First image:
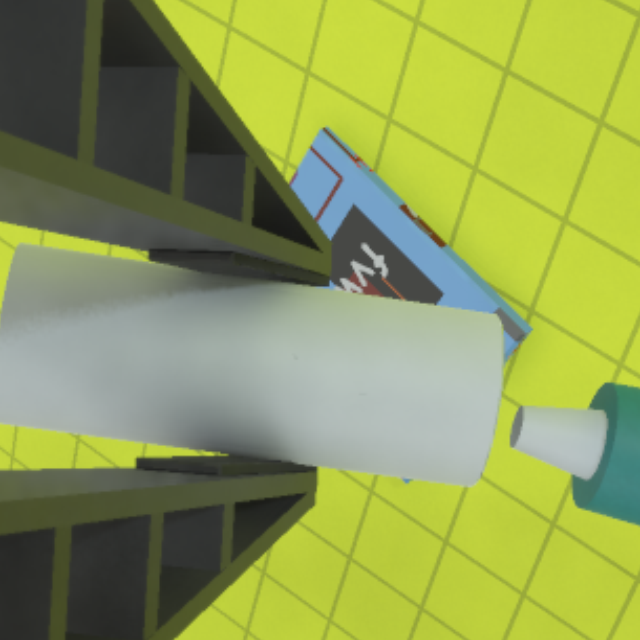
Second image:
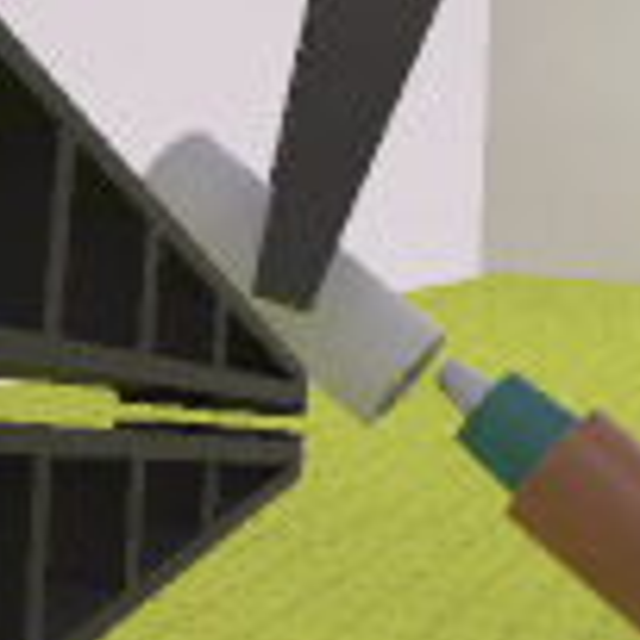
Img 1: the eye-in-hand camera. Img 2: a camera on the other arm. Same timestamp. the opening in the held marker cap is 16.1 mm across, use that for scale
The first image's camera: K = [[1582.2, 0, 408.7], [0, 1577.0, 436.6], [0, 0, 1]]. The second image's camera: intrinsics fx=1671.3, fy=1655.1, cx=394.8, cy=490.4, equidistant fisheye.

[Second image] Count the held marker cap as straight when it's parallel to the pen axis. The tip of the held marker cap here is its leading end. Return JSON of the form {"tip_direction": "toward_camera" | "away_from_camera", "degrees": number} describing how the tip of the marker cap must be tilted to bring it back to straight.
{"tip_direction": "toward_camera", "degrees": 5}
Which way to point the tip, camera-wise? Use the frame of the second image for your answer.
Toward the camera.
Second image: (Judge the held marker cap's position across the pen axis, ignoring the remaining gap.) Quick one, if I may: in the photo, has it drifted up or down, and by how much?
Down, 5 mm
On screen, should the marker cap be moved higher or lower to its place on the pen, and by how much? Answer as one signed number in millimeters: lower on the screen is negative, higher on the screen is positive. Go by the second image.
+5 mm
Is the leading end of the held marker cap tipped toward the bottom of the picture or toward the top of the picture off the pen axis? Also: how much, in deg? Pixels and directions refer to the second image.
0 deg
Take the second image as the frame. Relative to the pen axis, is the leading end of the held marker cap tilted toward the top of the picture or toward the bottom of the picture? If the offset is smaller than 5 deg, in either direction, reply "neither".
neither
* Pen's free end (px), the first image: (516, 426)
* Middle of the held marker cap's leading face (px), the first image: (484, 400)
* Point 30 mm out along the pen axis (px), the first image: (235, 360)
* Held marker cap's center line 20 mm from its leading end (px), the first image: (299, 374)
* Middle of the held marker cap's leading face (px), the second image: (406, 382)
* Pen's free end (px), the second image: (443, 369)
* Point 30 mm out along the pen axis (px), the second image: (297, 246)
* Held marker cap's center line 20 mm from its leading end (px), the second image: (307, 297)
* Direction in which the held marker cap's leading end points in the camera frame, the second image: [0.75, 0.66, -0.08]
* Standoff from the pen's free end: 3 mm
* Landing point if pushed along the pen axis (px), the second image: (421, 395)
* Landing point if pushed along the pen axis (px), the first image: (511, 407)
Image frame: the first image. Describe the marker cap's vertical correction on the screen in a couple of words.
Move it down
